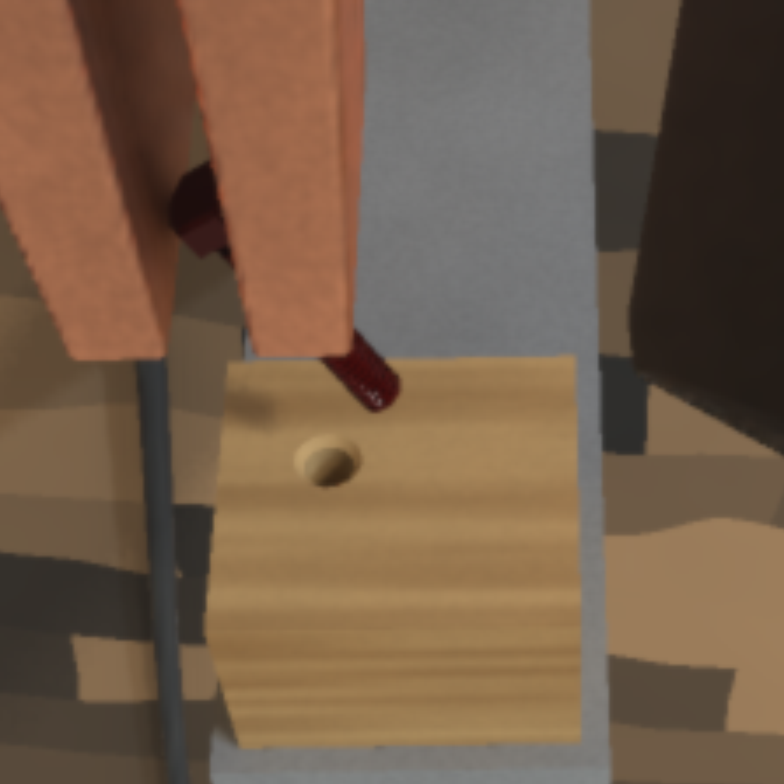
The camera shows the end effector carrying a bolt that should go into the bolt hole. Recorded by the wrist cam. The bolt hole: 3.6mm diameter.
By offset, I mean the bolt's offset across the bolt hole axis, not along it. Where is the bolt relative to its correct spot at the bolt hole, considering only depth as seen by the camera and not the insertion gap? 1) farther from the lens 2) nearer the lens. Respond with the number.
2
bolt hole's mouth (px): (327, 460)
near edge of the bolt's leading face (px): (386, 411)
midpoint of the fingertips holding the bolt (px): (223, 208)
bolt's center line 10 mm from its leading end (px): (286, 289)
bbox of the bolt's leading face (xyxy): [364, 373, 403, 414]
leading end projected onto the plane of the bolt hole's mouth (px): (400, 518)
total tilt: 29.3°
